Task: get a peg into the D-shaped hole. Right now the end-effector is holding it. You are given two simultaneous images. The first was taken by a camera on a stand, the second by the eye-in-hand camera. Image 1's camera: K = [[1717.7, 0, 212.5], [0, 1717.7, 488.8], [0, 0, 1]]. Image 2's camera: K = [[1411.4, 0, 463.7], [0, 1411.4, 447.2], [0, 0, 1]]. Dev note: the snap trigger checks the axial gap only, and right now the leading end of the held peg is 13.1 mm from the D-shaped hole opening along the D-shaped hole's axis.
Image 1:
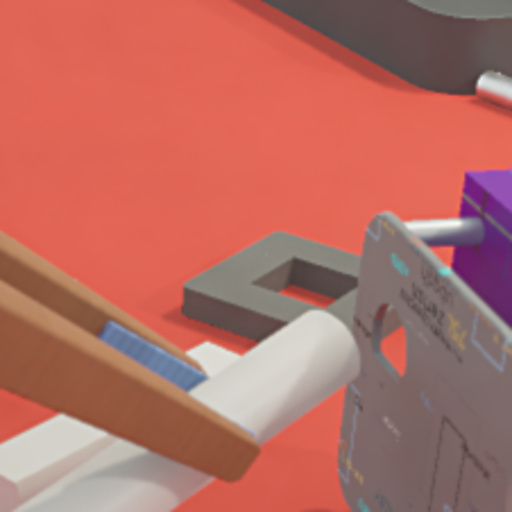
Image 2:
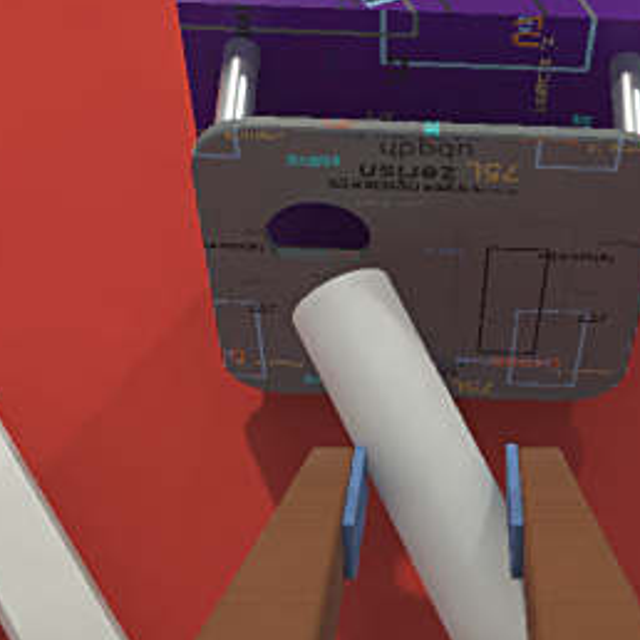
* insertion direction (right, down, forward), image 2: [0.00, -0.84, 0.54]
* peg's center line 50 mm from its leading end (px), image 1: (120, 492)
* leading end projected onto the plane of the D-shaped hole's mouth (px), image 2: (344, 226)
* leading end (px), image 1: (329, 347)
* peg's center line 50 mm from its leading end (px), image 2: (506, 624)
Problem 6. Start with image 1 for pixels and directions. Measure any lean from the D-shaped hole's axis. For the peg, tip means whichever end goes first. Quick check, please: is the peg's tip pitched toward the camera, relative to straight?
No
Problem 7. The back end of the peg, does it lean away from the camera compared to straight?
No
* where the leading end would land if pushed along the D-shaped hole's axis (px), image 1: (398, 341)
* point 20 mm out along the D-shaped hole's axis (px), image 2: (309, 351)
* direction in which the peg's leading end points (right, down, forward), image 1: [0.70, -0.51, 0.51]
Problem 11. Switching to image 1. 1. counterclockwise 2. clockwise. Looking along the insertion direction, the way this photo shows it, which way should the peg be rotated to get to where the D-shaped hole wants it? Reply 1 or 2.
2
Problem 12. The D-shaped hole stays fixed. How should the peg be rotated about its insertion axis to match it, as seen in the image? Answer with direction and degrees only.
clockwise 3 degrees
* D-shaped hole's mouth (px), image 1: (388, 345)
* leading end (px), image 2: (340, 299)
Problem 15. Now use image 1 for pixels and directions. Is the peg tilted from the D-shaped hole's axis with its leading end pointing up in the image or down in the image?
up
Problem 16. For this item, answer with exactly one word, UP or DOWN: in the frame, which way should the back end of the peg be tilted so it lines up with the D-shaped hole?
UP
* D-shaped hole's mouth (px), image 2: (318, 238)
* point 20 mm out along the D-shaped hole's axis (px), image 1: (283, 354)
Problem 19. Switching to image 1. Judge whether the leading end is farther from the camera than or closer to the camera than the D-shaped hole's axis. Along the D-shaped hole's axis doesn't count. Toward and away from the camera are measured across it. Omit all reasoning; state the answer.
closer
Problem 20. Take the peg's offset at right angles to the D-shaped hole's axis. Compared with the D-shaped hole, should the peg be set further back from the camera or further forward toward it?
Further back
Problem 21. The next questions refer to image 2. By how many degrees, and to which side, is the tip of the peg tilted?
28° to the left
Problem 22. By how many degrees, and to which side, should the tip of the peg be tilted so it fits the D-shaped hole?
28° to the right
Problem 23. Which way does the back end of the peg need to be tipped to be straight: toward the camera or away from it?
The back end needs to be tipped toward the camera.
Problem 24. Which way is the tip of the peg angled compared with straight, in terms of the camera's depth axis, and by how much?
Toward the camera, 12°
